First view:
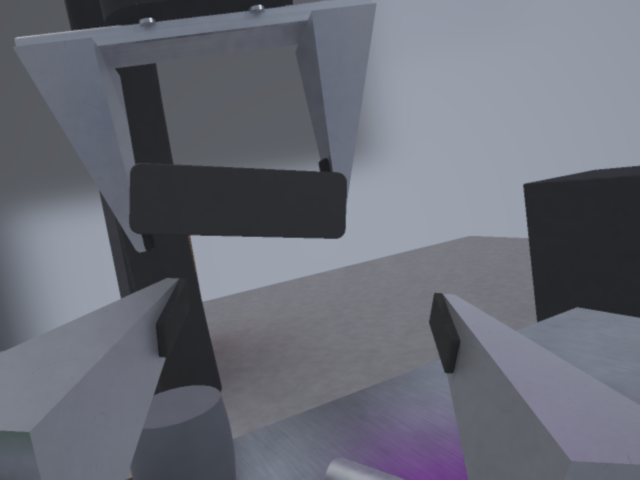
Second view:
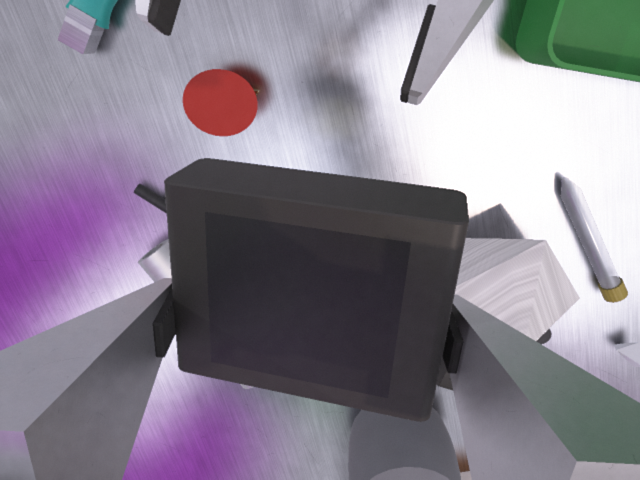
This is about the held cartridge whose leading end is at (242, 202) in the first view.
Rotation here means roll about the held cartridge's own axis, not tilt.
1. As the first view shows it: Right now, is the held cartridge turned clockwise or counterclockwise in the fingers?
clockwise

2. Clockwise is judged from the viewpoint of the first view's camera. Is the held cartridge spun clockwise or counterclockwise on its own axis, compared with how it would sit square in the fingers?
clockwise

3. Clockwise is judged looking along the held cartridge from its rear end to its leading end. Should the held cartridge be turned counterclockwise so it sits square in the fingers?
no
